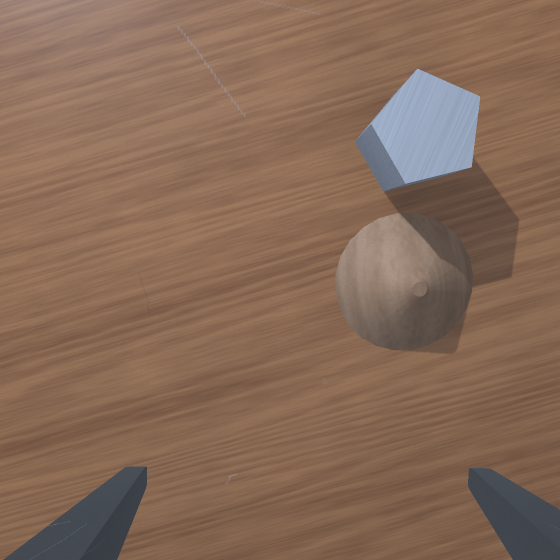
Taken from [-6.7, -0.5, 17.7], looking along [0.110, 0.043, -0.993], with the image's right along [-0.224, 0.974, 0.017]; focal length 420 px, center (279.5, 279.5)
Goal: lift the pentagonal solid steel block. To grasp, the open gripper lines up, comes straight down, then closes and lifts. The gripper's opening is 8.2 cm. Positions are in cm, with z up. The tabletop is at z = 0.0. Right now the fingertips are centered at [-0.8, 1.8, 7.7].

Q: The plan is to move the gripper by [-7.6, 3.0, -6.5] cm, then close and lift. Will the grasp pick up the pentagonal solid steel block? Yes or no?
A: No

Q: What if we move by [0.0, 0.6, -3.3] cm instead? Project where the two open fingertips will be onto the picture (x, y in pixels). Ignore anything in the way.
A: [193, 420] and [438, 422]

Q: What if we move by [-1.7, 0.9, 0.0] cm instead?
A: [196, 418] and [522, 421]

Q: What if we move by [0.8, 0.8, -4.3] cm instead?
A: [201, 430] and [429, 431]
